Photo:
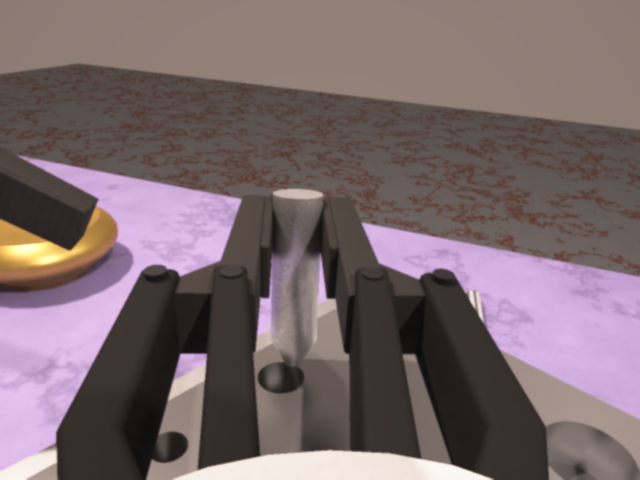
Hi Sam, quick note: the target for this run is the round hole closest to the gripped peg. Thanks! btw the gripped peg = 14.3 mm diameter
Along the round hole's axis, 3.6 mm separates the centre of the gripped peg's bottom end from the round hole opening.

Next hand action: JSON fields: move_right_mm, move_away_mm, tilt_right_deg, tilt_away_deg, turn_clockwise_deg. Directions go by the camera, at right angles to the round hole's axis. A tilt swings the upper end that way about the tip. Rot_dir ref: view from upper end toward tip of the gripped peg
{"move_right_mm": -3.6, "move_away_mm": -2.7, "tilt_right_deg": 0, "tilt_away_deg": -10, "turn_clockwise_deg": 0}

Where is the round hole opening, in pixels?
(281, 377)

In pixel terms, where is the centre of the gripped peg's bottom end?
(292, 362)

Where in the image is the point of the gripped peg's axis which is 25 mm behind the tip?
(295, 288)

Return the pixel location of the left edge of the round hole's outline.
(257, 376)

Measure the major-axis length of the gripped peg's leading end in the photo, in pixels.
16

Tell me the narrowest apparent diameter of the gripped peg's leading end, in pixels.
8

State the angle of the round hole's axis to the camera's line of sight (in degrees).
49

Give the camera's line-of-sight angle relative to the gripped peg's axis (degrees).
60

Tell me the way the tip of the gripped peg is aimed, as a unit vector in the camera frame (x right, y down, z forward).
[-0.04, 0.96, 0.28]

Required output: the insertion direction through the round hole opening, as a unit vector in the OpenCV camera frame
[-0.05, 0.90, 0.44]
